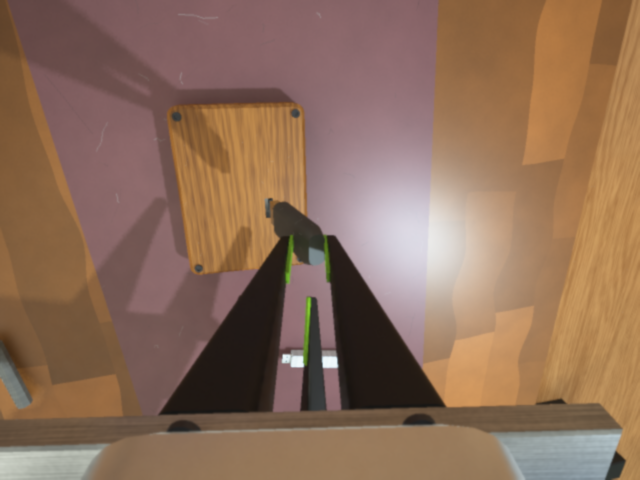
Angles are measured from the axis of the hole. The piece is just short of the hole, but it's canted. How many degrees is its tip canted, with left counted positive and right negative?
+12.6°
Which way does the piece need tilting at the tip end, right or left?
Right
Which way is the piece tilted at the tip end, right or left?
Left
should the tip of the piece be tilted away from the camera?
yes
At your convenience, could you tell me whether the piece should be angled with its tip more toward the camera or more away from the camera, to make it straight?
Away
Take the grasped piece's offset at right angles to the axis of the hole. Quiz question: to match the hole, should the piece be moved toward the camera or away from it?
Away from it
